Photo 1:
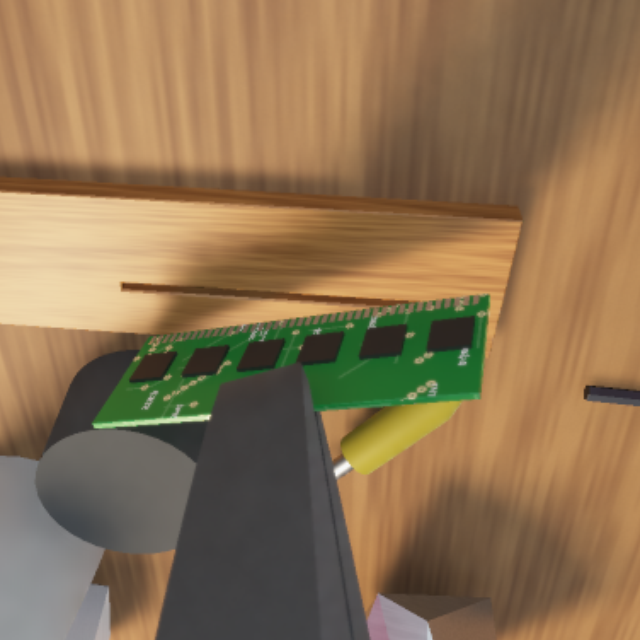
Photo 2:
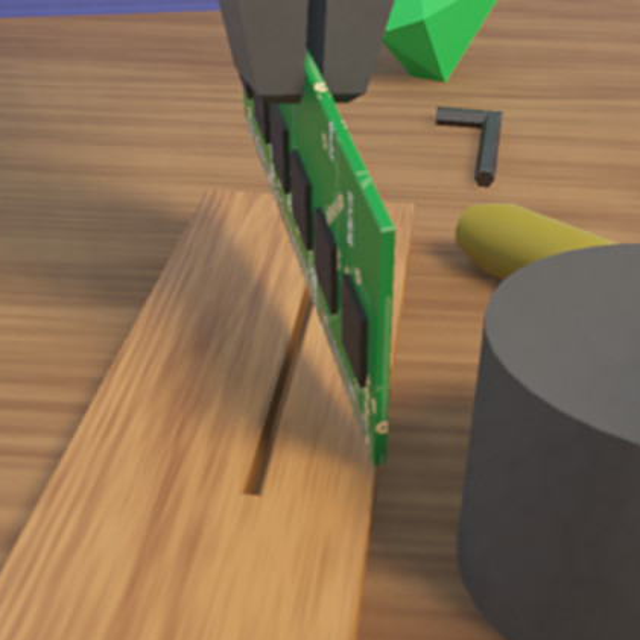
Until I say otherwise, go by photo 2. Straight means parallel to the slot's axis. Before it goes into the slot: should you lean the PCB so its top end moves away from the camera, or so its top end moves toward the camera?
away

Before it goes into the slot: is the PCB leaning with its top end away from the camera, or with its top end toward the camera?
toward

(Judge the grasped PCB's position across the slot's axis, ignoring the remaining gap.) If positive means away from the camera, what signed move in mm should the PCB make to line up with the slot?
-2.8 mm

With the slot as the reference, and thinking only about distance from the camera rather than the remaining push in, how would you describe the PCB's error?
Further from the camera than the target

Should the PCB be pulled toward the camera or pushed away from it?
pulled

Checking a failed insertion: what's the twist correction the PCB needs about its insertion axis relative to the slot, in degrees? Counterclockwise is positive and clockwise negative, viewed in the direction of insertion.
-20.4°

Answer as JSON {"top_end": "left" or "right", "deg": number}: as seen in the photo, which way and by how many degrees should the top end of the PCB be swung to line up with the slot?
{"top_end": "right", "deg": 2.2}

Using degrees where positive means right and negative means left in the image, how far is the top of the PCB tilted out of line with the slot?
-2.2°

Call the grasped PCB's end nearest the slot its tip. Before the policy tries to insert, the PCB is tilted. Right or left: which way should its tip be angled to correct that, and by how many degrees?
Left, 2.2 degrees
